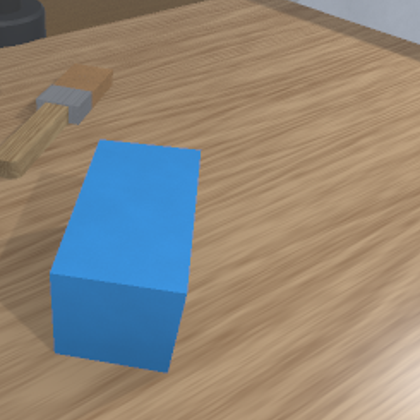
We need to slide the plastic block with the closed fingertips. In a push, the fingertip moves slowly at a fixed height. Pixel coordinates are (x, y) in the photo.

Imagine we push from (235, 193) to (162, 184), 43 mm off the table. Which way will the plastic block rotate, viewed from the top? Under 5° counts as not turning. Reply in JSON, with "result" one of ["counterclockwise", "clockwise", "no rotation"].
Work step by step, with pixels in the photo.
In the photo, it goes mostly left.
The center of mass is at (131, 247). Projected to the push's height, it's at (134, 212).
The push's line passes above the center of mass.
Pushing left, above the center of mass, turns it counterclockwise.
Answer: {"result": "counterclockwise"}
